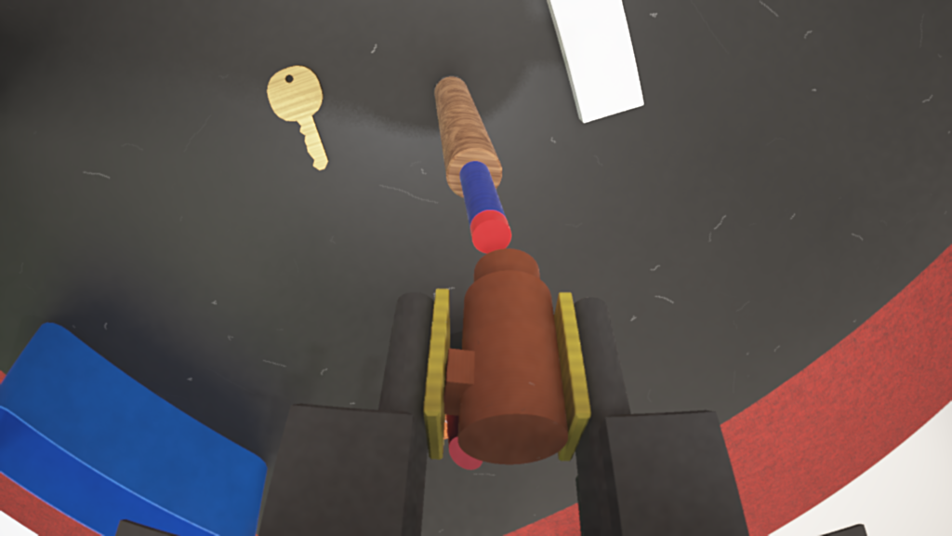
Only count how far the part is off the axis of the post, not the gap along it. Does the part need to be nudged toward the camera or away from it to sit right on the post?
Toward it
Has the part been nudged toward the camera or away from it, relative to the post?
Away from it
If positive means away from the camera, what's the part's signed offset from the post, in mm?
+6.2 mm
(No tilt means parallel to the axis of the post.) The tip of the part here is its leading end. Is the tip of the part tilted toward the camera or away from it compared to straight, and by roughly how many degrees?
Toward the camera, 6°
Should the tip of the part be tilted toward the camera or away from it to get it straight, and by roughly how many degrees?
Away from the camera, 6°
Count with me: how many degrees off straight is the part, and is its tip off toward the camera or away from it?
6 degrees, toward the camera.
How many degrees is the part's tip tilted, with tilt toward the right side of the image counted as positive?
9°
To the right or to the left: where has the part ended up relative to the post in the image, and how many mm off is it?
To the right, 0.9 mm
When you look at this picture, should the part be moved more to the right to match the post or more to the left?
left
